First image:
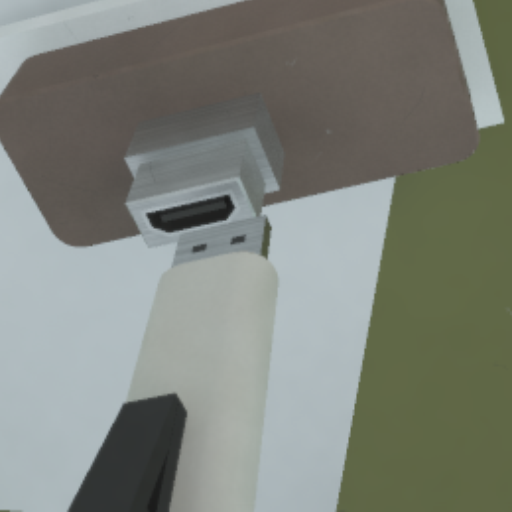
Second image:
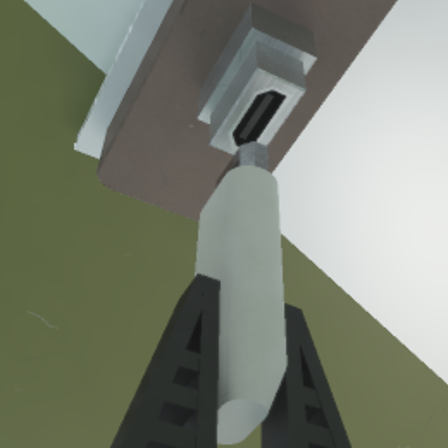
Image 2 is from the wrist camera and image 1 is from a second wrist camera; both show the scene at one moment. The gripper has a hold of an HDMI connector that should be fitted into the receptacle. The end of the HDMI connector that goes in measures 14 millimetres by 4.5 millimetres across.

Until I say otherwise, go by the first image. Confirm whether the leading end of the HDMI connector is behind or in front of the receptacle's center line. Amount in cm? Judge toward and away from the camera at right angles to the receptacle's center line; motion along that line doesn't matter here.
in front, 0.37 cm
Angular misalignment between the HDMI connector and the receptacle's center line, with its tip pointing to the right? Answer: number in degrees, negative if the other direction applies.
0
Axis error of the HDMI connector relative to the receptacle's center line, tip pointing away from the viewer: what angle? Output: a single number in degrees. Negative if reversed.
-1
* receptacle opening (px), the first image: (192,215)
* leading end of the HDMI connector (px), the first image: (227,233)
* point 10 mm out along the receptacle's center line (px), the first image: (180,262)
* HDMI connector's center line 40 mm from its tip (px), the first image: (176,505)
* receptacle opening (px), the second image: (256,119)
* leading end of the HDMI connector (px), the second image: (238,167)
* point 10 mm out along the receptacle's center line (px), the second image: (257,153)
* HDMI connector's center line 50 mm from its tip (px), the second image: (234,416)
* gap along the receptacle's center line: 0.63 cm
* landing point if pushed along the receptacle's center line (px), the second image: (239,146)
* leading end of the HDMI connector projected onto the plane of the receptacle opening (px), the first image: (233,205)
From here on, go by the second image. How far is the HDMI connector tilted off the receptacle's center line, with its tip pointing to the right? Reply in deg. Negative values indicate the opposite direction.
1
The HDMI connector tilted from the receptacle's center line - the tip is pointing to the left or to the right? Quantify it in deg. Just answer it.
right, 1 deg
